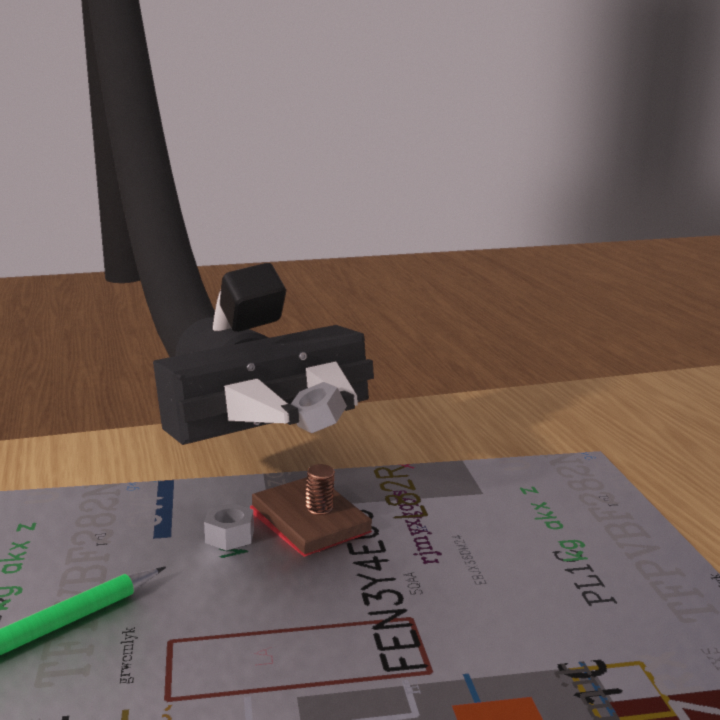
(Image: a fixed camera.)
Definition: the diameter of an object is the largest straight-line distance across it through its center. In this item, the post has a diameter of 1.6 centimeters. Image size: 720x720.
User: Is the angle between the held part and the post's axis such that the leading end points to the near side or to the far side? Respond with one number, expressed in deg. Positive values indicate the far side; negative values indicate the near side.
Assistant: +5.0

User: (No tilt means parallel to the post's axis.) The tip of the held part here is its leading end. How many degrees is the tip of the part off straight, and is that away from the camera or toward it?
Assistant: 5.0°, away from the camera

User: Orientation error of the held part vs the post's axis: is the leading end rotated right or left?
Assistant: right

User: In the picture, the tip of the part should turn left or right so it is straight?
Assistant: left
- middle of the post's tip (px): (321, 470)
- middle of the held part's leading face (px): (322, 416)
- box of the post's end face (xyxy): [308, 464, 333, 476]
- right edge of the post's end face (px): (333, 470)
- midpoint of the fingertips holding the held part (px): (322, 409)
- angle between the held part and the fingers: 91.7°
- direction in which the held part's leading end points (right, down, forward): [0.38, 0.82, 0.43]
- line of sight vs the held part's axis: 61.8°
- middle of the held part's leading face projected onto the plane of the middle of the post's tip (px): (320, 468)
